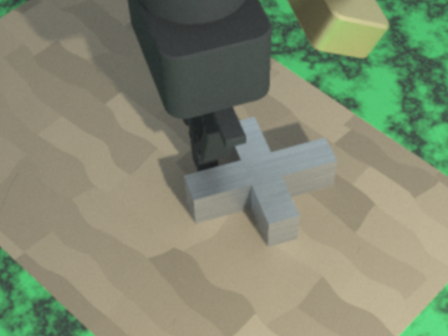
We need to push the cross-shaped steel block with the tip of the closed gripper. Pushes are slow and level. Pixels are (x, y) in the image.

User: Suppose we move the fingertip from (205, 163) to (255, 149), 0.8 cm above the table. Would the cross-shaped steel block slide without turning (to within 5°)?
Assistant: No.
